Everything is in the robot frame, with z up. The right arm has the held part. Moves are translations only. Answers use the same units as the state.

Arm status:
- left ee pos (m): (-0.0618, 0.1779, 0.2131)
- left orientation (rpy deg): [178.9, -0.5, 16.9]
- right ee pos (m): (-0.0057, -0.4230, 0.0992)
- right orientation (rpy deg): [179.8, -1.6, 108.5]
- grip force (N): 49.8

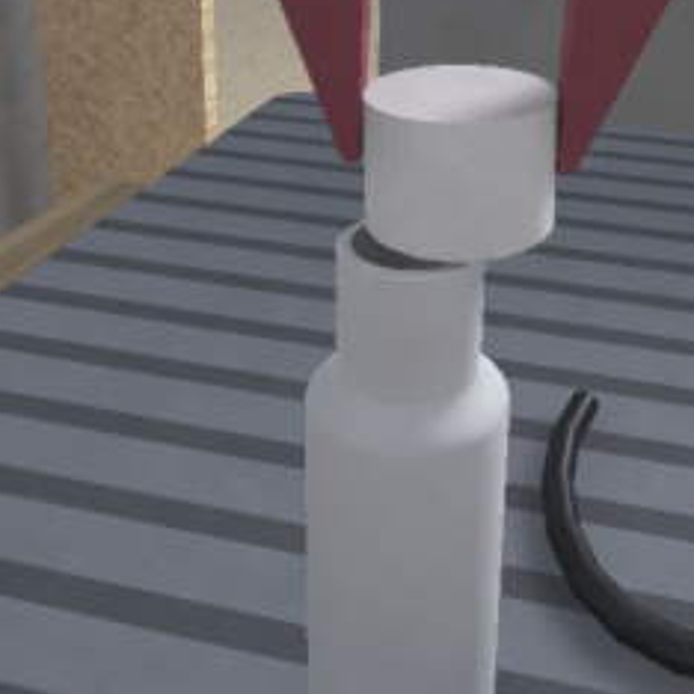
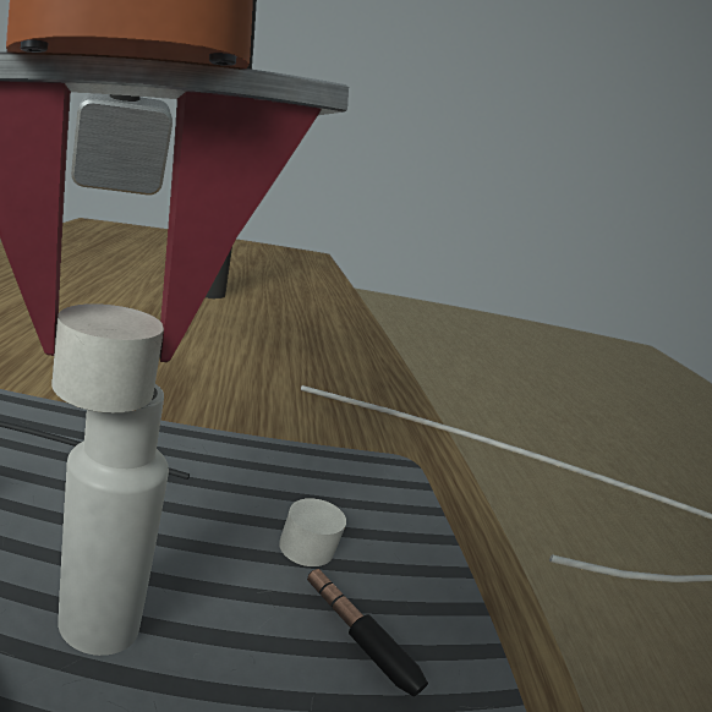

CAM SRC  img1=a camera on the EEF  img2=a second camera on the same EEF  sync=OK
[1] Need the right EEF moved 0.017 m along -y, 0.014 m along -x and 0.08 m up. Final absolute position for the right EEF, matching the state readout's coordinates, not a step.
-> (-0.0197, -0.4400, 0.1792)
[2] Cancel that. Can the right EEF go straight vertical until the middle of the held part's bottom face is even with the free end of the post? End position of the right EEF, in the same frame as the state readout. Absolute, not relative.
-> (-0.0057, -0.4230, 0.0978)
